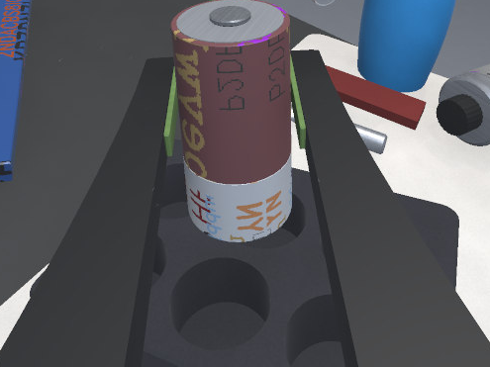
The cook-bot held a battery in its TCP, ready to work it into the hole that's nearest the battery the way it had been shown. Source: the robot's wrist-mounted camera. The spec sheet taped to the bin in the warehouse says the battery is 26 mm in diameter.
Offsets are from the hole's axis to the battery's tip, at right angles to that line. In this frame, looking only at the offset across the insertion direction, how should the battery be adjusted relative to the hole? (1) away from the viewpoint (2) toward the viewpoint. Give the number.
2
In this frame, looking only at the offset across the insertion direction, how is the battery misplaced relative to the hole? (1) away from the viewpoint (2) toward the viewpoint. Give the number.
1
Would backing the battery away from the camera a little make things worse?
Yes
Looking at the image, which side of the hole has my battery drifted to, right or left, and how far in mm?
Right, 6.7 mm
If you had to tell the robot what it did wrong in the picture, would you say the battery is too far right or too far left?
I'd say it's too far right.
